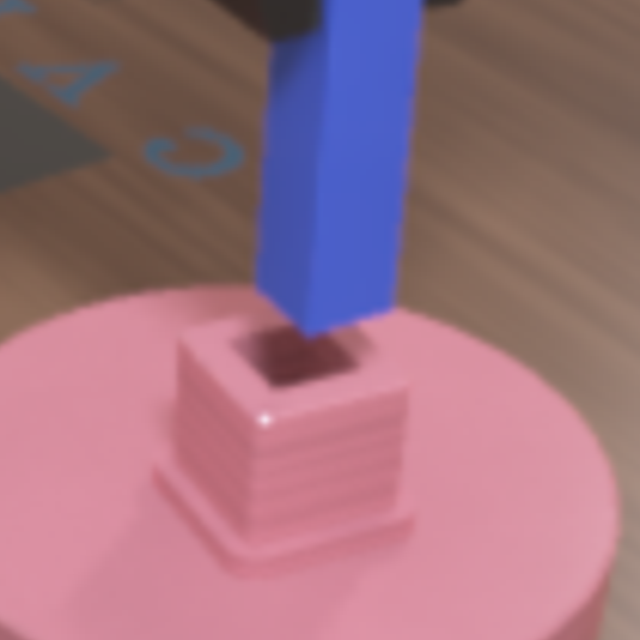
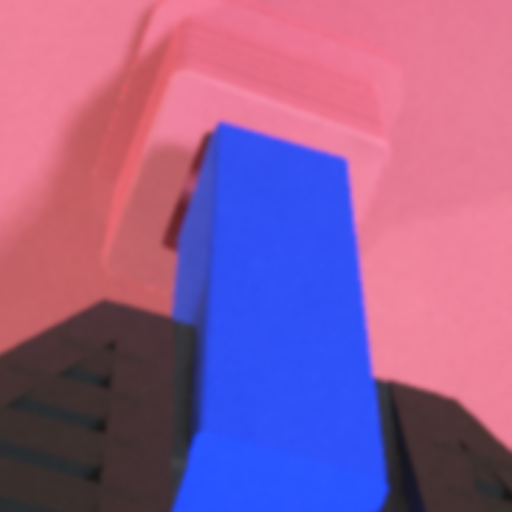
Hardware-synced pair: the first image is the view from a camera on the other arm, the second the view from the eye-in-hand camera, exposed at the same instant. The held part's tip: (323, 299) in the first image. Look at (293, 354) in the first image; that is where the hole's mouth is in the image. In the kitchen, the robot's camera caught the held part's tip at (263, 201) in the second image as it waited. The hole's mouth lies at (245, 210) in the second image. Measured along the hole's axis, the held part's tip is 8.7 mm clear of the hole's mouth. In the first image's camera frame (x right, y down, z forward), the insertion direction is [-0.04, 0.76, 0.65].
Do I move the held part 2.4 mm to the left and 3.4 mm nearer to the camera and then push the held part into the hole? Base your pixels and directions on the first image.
Not yet. That move goes the wrong way. Twist the held part 3 deg clockwise, as seen from its tail end. Shift the held part 2.4 mm to the left and 3.4 mm further from the camera. Then push it straight in.
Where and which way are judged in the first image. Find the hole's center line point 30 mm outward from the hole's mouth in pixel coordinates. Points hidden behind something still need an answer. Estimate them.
(315, 80)
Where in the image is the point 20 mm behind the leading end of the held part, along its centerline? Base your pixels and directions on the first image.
(338, 112)
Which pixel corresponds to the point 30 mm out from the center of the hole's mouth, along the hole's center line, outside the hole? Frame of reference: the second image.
(243, 389)
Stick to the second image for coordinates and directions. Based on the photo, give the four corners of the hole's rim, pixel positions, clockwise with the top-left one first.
(205, 128), (331, 173), (283, 289), (159, 246)
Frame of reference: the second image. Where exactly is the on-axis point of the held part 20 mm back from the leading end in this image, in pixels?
(263, 322)
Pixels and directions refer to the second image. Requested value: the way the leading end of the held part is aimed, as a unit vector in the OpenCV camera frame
[0.00, -0.32, 0.95]
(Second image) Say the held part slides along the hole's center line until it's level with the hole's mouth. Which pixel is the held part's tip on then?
(262, 159)
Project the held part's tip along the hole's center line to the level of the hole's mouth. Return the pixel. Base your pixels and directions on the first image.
(317, 376)
